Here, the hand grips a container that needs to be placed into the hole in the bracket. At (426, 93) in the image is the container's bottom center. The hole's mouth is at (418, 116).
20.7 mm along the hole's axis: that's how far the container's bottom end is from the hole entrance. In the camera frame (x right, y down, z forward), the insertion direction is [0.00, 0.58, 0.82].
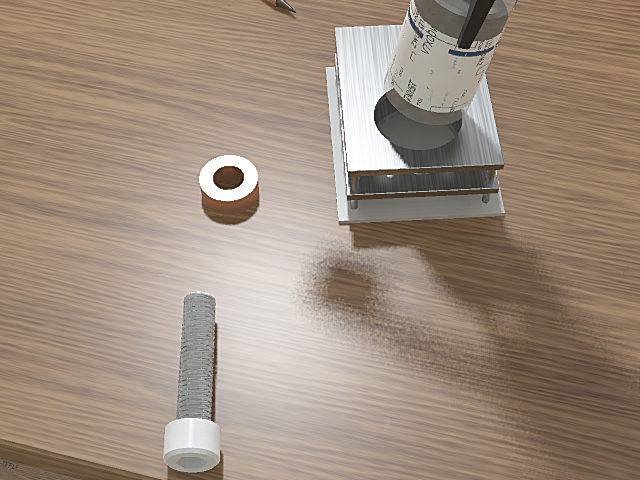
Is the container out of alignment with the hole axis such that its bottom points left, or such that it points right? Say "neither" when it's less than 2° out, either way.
Left
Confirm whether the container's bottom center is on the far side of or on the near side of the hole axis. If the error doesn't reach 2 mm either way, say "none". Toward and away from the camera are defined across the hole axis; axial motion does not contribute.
none
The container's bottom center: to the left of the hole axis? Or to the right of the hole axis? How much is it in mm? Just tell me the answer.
Right, 4 mm
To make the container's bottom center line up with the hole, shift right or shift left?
Left
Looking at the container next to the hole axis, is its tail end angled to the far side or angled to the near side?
Far side
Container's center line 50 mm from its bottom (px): (449, 35)
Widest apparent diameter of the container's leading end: 83 px
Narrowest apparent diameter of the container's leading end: 57 px
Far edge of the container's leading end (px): (429, 65)
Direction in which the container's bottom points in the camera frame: [-0.19, 0.57, 0.80]
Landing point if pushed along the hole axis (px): (423, 115)
